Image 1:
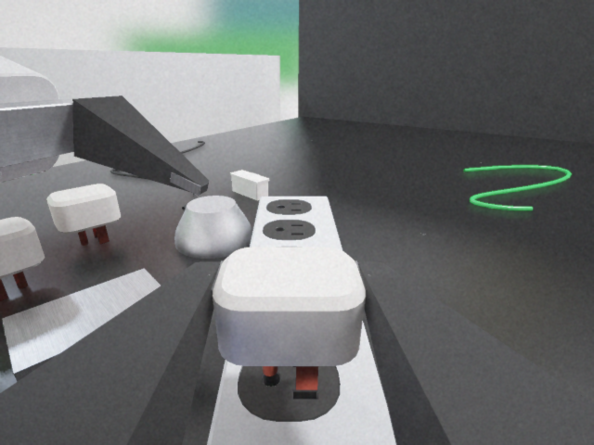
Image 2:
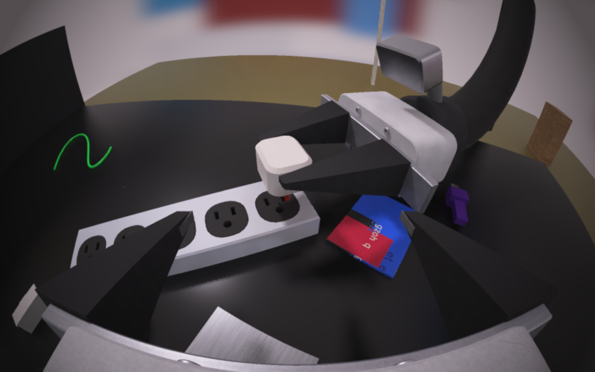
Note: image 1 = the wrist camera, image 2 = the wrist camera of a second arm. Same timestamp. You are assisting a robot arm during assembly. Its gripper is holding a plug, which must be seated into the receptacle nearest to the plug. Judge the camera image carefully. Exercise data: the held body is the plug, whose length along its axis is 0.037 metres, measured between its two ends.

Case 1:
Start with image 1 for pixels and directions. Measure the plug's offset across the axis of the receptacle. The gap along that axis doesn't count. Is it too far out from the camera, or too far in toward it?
Too far in toward the camera, 5.1 mm.
